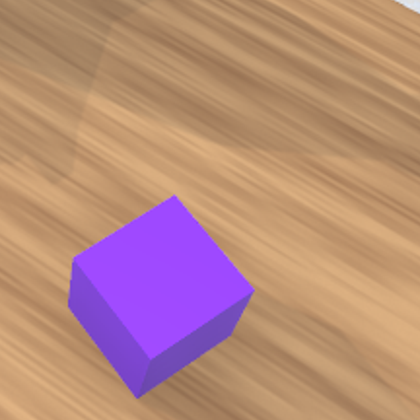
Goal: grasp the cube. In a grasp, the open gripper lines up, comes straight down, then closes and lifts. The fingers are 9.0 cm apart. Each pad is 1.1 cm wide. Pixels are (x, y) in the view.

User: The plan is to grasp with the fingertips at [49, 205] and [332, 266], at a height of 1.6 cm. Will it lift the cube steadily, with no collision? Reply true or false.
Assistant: false
